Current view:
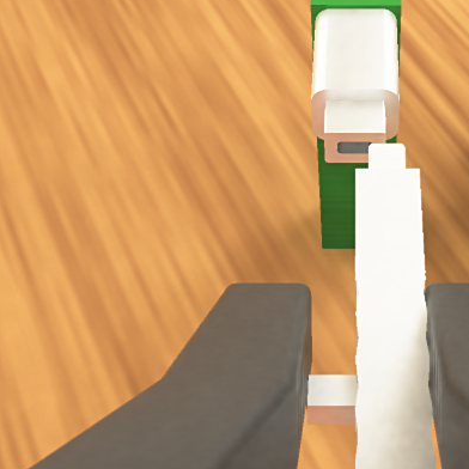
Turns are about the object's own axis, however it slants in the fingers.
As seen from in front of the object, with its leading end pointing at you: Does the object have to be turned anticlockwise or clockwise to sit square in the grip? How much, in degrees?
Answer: 0°
